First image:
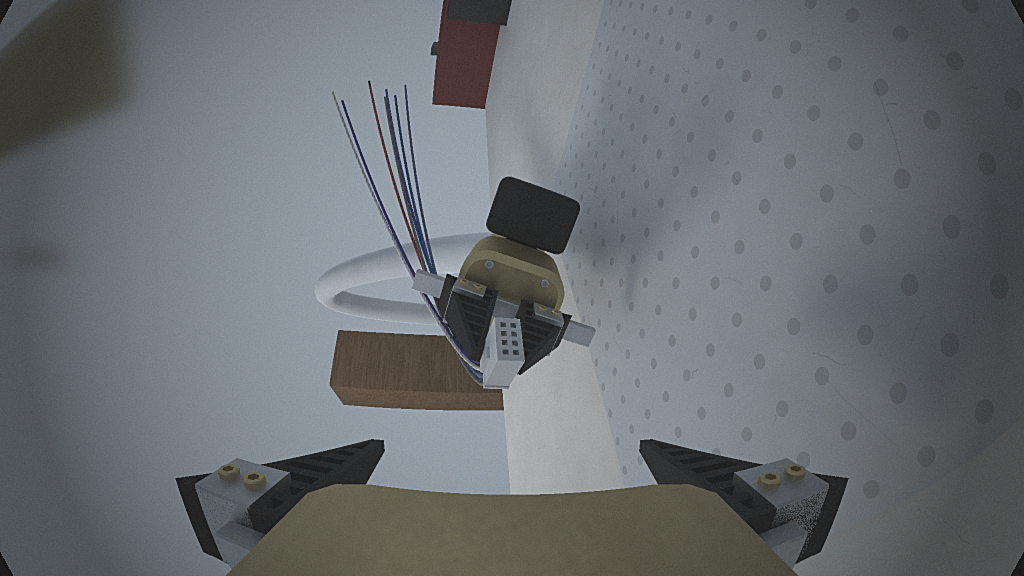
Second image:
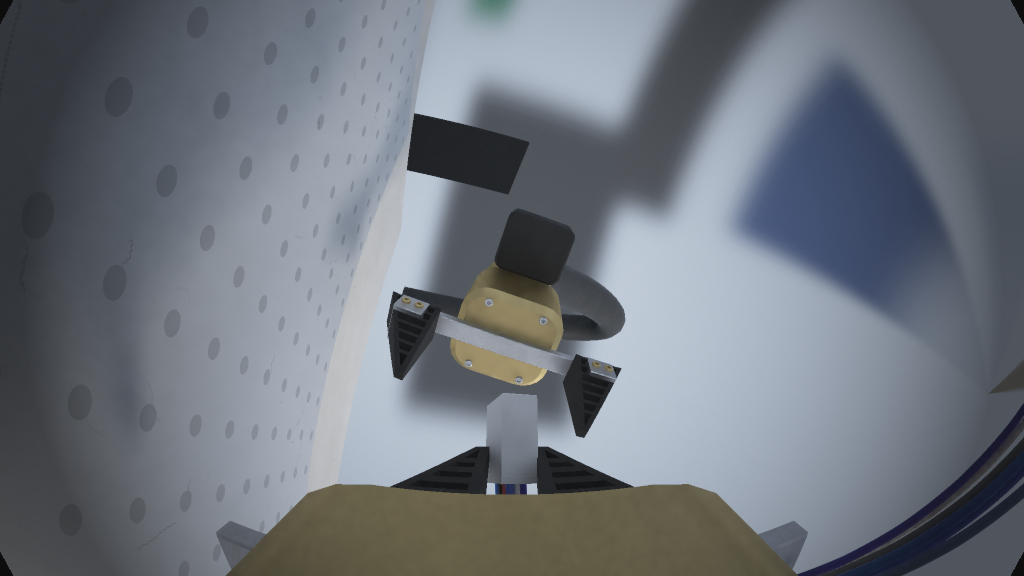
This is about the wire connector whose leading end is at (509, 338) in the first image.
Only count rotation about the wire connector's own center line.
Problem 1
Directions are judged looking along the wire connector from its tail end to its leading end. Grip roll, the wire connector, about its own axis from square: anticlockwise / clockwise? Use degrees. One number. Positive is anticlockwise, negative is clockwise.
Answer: -17
